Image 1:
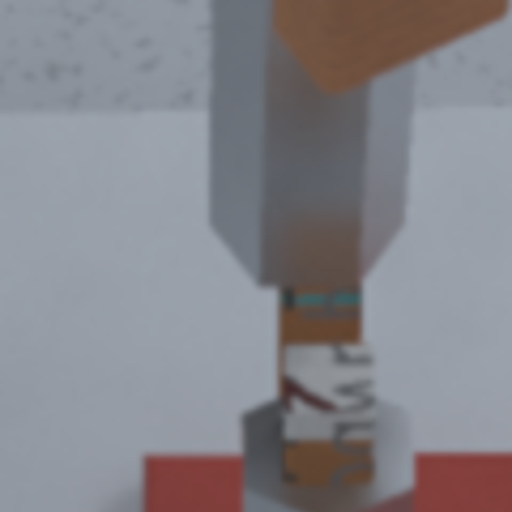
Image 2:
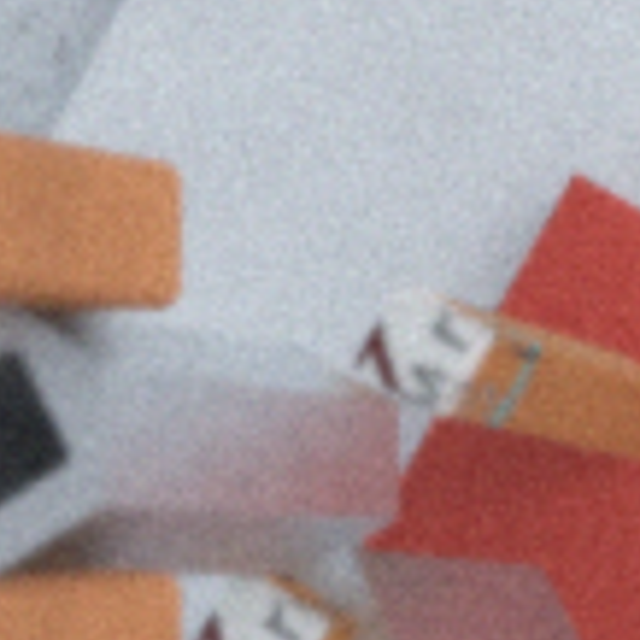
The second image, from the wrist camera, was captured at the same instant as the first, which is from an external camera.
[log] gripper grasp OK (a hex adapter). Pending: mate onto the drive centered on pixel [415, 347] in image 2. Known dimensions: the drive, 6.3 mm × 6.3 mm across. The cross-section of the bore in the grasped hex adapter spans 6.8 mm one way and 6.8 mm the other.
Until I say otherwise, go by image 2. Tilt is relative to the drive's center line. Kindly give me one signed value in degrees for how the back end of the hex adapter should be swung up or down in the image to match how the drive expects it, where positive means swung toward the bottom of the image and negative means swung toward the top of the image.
-2°
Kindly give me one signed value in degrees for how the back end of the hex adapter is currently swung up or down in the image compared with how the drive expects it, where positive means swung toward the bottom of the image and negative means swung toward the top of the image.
+2°
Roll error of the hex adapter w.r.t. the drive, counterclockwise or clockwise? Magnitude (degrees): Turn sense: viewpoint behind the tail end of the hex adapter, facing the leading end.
Clockwise, 30°
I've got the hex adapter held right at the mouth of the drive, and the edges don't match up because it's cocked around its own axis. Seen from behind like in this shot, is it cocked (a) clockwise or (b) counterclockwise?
a
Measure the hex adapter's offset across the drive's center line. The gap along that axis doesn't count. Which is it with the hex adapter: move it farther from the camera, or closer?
Move it closer to the camera, 4.3 mm.
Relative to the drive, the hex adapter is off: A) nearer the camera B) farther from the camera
B
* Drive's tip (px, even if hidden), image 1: [322, 159]
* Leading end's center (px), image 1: [306, 226]
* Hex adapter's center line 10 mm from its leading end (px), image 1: [310, 130]
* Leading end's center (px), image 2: [309, 461]
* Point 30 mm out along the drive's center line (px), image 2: [219, 292]
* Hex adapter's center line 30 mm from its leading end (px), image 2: [94, 443]
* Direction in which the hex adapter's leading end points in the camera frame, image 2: [0.33, 0.06, 0.94]
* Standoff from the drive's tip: 2.7 mm
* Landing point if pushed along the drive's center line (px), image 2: [325, 464]
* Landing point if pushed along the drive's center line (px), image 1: [306, 252]
